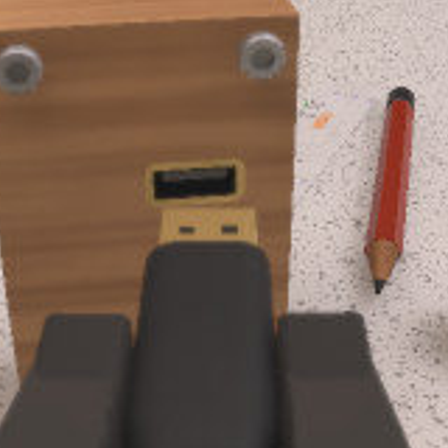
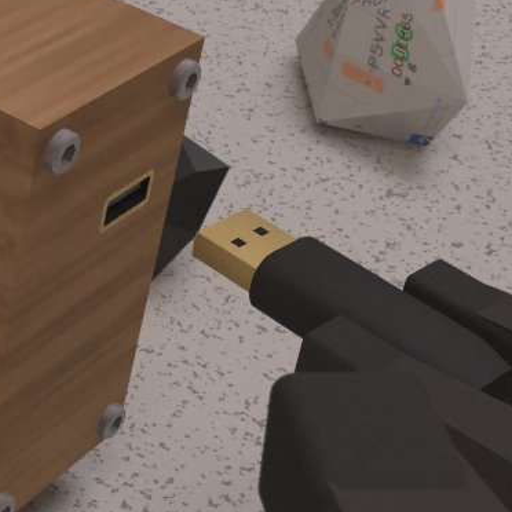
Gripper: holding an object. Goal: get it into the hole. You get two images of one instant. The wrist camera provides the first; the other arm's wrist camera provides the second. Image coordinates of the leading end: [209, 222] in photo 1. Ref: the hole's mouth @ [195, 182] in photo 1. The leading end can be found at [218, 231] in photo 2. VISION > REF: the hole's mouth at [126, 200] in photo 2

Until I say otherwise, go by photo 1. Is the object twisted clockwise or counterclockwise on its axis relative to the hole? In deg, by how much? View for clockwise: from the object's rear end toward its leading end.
1 deg counterclockwise

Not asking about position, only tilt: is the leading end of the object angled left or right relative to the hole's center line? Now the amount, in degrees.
9 deg right

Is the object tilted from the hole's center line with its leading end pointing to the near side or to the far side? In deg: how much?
2 deg to the far side

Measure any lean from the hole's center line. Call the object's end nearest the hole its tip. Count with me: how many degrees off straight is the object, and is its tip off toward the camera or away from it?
2 degrees, away from the camera.

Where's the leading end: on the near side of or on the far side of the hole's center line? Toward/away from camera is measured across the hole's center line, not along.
near side
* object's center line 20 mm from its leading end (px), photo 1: [206, 312]
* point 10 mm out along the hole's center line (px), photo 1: [204, 216]
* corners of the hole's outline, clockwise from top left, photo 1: [152, 171], [237, 165], [236, 194], [153, 200]
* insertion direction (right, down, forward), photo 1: [-0.15, -0.45, 0.88]
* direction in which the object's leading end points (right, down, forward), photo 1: [0.00, -0.45, 0.89]
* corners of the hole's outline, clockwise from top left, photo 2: [107, 202], [150, 174], [145, 199], [102, 227]
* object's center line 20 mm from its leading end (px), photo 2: [323, 296]
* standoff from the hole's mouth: 16.6 mm
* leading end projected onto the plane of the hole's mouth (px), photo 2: [129, 186]
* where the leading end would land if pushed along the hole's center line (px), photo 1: [193, 164]
